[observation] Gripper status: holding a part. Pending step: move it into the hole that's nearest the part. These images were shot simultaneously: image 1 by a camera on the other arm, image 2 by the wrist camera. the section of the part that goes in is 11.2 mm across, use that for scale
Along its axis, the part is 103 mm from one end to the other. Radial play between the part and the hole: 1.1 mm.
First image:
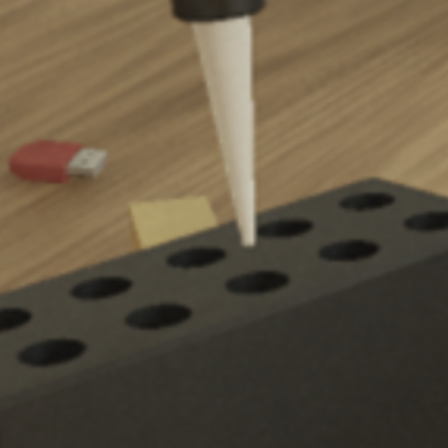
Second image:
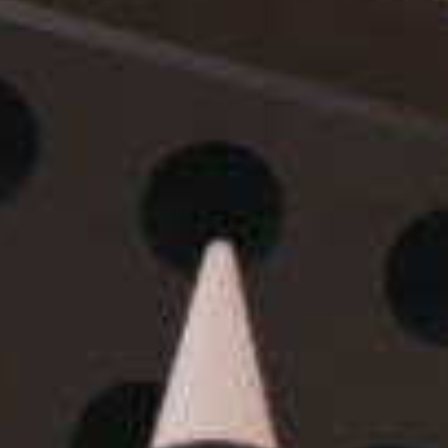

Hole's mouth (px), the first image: (257, 282)
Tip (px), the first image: (248, 243)
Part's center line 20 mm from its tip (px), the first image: (237, 148)
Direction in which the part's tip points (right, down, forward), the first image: [0.12, 0.95, 0.27]
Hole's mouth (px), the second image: (212, 211)
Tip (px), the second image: (219, 255)
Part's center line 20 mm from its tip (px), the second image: (216, 365)
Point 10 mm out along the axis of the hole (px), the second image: (210, 256)
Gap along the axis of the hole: 0.9 cm
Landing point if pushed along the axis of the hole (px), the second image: (220, 215)
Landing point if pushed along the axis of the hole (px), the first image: (253, 283)
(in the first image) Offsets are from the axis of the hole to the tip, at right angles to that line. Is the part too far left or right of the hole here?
left
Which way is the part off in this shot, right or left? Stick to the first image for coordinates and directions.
It's off to the left.
